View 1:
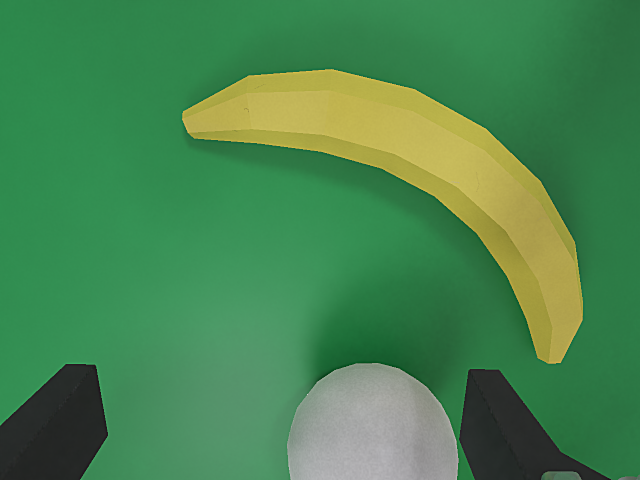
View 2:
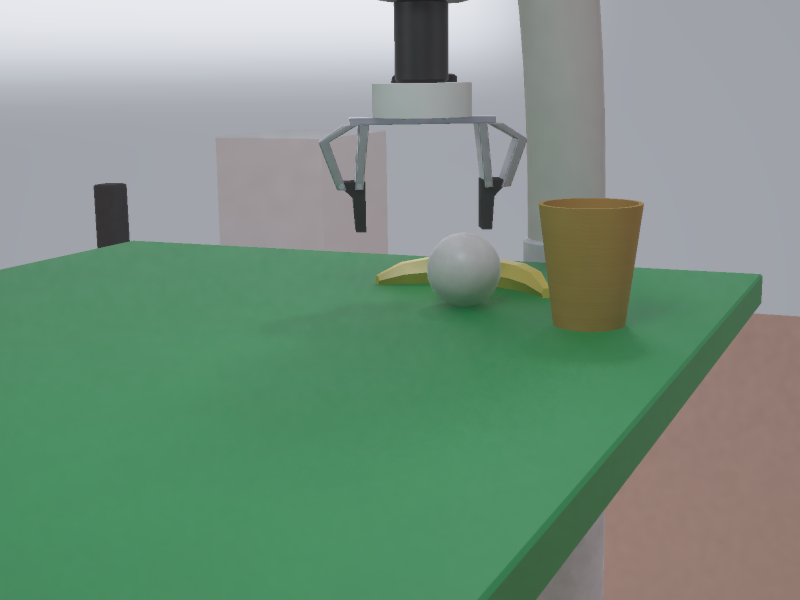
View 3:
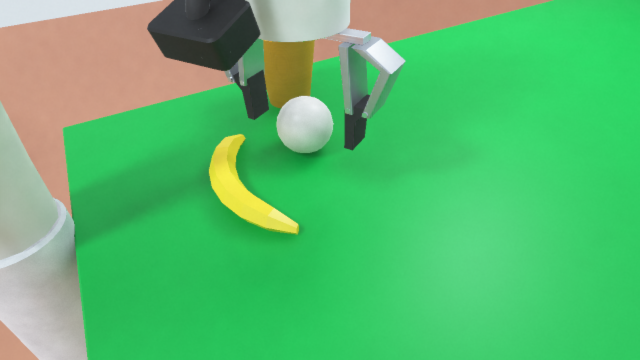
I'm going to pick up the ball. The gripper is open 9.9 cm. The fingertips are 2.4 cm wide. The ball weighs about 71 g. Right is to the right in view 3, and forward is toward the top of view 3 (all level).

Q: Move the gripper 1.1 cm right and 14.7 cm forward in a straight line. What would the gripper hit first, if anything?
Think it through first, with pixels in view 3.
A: Path of the gripper's tip: (303, 127) to (316, 63)
Height above the table: 5.9 cm to 5.9 cm
After 8.9 cm, a finger hits the cup at (268, 41).
Answer: The cup
